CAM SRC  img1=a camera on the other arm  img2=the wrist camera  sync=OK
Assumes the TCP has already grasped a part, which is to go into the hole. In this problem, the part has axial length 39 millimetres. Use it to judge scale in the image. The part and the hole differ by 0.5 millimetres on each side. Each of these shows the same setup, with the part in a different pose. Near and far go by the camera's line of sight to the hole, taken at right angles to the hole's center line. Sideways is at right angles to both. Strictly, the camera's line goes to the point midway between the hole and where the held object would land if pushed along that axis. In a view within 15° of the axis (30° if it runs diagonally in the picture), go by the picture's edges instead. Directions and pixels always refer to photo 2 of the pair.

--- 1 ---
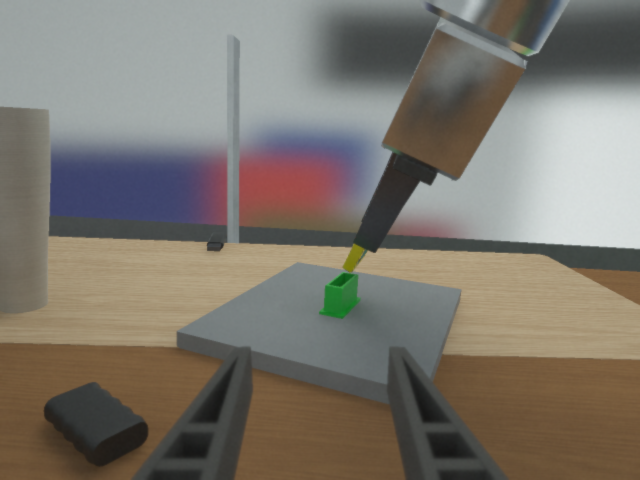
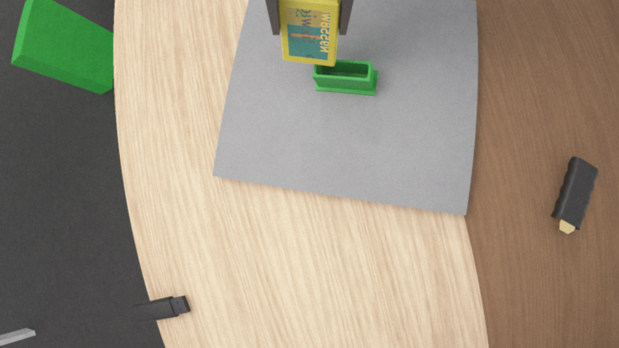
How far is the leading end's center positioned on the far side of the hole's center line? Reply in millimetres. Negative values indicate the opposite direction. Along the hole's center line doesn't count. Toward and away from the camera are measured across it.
9.6
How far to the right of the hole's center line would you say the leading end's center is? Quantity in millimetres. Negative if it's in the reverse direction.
-12.7
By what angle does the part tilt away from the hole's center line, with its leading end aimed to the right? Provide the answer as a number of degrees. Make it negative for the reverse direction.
-21.1

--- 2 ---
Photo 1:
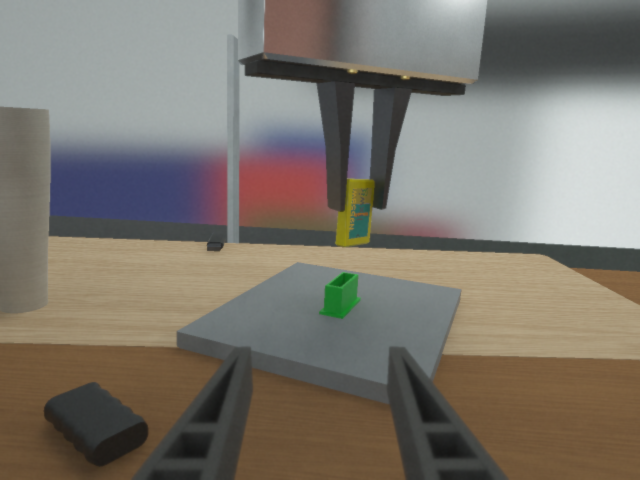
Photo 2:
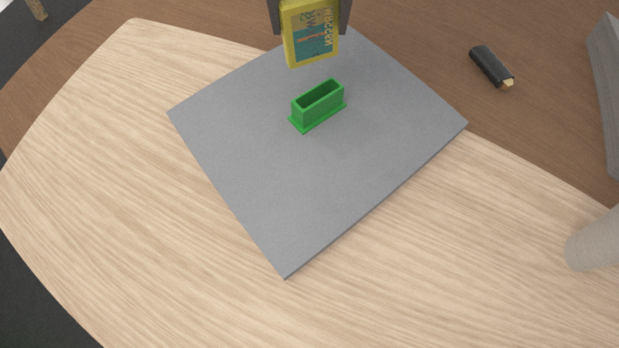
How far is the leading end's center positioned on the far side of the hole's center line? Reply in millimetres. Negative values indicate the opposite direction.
3.8
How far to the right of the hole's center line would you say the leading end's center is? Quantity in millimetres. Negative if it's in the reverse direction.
-3.4
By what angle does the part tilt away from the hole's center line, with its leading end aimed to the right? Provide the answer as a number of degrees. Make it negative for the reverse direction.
2.9

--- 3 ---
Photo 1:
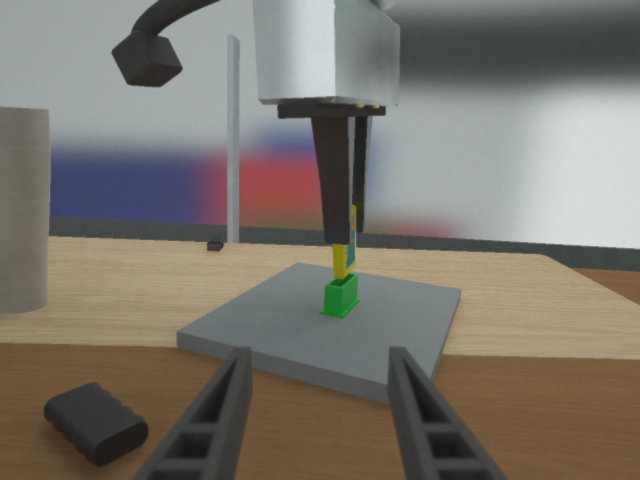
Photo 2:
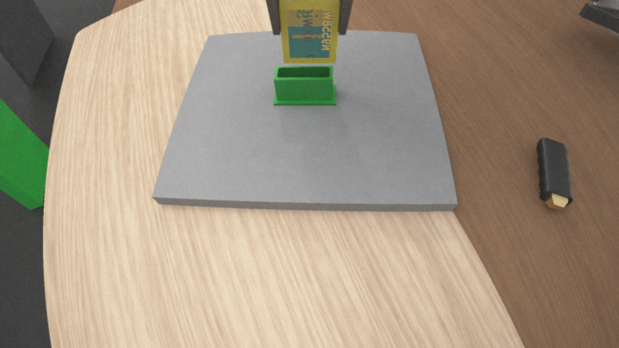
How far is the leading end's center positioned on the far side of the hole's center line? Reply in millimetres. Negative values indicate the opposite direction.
2.2
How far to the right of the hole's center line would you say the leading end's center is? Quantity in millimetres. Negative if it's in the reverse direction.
3.4
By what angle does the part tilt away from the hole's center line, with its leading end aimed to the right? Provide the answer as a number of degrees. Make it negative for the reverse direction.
-2.5
